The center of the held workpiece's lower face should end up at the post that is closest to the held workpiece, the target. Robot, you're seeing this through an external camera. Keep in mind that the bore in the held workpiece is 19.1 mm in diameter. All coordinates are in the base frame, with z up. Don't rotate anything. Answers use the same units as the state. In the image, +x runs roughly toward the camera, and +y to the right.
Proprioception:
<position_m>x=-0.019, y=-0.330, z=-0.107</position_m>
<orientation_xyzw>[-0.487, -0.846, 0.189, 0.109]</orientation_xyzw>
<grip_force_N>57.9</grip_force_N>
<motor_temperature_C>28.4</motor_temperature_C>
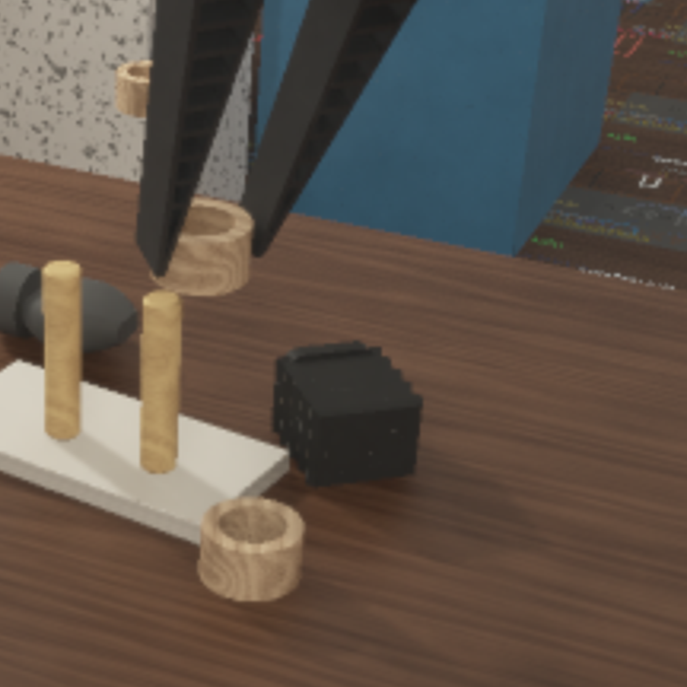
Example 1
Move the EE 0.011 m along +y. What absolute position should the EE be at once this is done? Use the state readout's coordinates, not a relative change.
x=-0.019, y=-0.319, z=-0.107
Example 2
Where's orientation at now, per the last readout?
[-0.487, -0.846, 0.189, 0.109]
